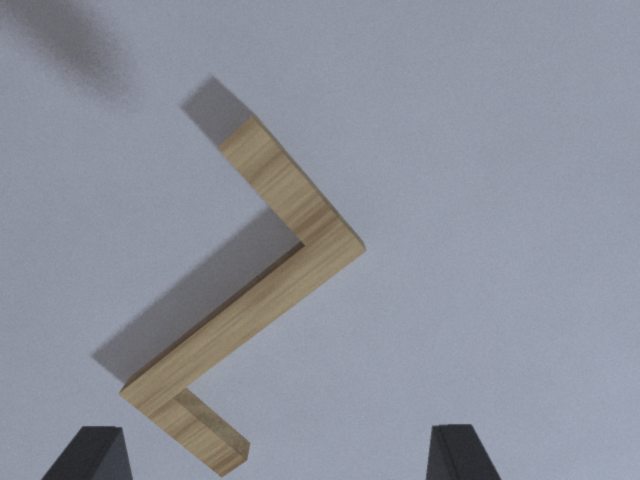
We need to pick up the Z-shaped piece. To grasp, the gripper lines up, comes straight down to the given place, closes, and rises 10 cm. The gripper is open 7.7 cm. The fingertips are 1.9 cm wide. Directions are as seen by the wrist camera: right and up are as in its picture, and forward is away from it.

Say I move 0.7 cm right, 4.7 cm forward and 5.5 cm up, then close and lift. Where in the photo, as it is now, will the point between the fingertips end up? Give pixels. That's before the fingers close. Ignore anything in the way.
(310, 240)

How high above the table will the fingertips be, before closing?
1.1 cm

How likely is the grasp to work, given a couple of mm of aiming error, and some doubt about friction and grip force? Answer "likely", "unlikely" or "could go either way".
could go either way

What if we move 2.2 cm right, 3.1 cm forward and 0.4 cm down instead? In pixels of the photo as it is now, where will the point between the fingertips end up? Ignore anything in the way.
(354, 418)
